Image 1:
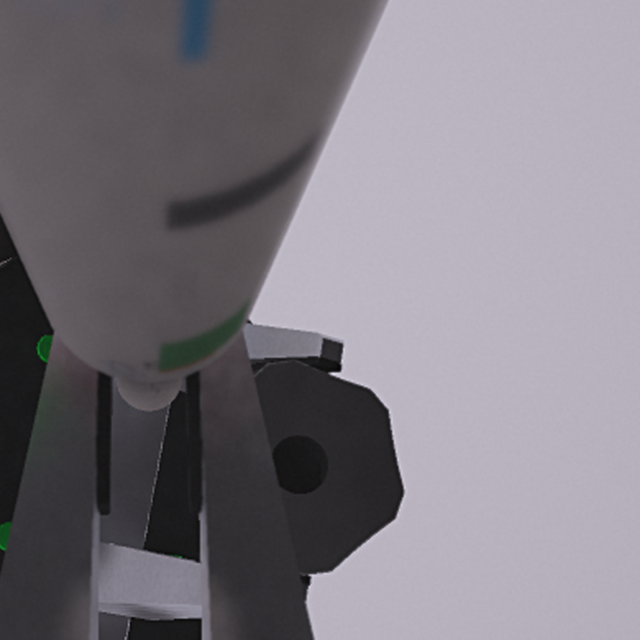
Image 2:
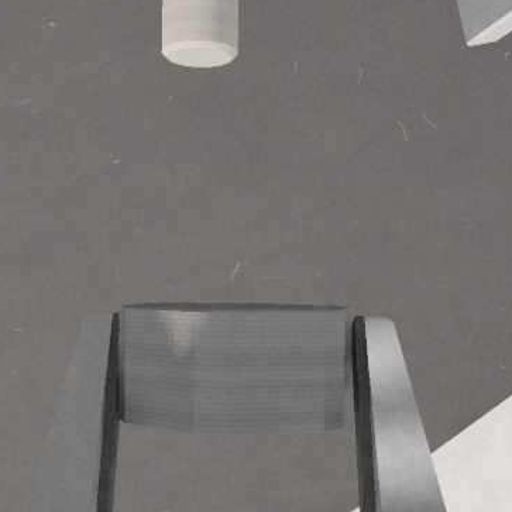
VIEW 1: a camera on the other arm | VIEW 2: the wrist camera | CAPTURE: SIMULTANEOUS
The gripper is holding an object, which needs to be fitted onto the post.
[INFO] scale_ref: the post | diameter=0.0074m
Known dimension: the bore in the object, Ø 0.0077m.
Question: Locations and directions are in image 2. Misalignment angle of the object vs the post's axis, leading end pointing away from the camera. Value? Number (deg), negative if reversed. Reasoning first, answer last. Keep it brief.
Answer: If it were straight, the object would be seen about 88° from end-on
It's seen about 92° from end-on
Its tail end leans 92 - 88 = 4° farther from the camera, so its leading end points closer to the camera
Final answer: -4
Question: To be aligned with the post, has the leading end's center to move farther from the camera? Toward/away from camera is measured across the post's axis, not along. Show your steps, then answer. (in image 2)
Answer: Leading end at x=238, y=305, post at x=199, y=57
Gap along the axis ≈ 23.3 mm
Pushed straight on, it lands at x=241, y=110
Its miss has a component of 51.0 px farther from the camera
Scale that way ≈ 2.45 px/mm
Offset = 51.0 / 2.45 = 20.8 mm
Final answer: No
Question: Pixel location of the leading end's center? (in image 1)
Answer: x=299, y=464
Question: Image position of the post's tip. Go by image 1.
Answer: x=148, y=378
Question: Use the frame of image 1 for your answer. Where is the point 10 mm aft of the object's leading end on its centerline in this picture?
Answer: x=294, y=470
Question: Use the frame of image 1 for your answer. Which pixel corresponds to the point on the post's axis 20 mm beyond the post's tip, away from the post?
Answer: x=149, y=401
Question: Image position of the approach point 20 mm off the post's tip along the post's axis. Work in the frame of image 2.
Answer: x=196, y=263
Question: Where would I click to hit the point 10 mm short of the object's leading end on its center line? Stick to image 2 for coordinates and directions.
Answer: x=237, y=390
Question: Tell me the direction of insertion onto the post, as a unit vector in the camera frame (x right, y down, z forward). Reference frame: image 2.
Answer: [0.01, -1.00, 0.04]
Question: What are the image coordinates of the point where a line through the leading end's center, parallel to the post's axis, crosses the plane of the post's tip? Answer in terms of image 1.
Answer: x=326, y=449
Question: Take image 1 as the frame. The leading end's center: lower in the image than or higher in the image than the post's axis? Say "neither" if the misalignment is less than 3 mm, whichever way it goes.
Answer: Lower
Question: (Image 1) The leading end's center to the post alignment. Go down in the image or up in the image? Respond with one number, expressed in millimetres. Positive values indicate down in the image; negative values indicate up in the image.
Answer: -7.9
